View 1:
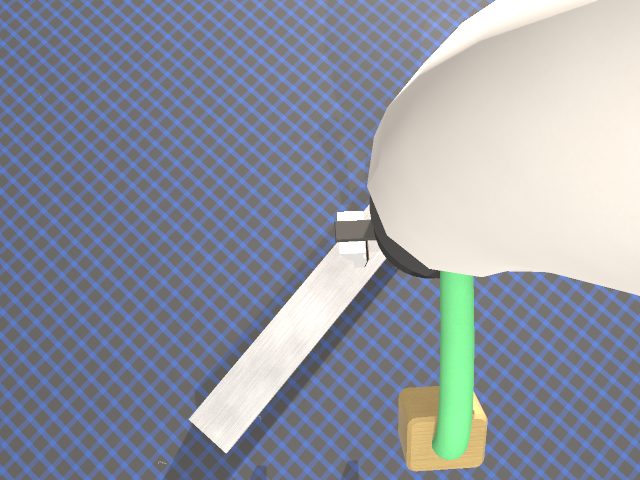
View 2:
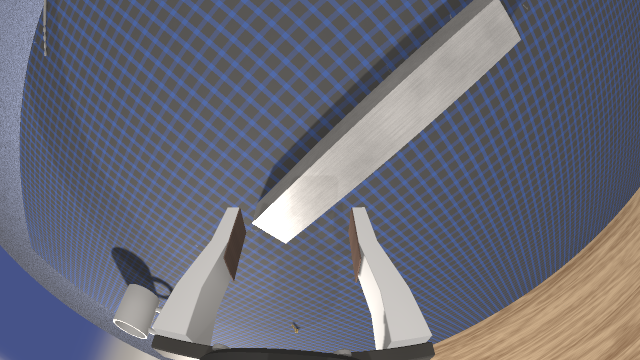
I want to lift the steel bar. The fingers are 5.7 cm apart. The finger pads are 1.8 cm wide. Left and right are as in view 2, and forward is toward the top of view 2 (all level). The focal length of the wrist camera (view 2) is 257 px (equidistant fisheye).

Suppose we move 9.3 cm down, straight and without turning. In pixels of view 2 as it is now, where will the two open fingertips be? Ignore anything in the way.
(268, 144) and (336, 143)

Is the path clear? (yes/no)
no

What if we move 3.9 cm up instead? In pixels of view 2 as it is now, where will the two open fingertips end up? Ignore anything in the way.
(227, 279) and (359, 281)

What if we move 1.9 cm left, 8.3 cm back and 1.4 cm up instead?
(239, 313) and (316, 316)

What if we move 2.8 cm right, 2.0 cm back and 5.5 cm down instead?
(300, 190) and (375, 189)

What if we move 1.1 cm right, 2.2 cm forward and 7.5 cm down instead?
(276, 128) and (354, 127)

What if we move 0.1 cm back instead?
(243, 221) and (349, 221)

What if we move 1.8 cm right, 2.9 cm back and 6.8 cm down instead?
(289, 190) and (359, 189)

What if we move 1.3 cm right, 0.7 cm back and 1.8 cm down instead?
(272, 208) and (366, 207)

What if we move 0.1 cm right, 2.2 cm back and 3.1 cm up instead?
(242, 291) and (353, 292)
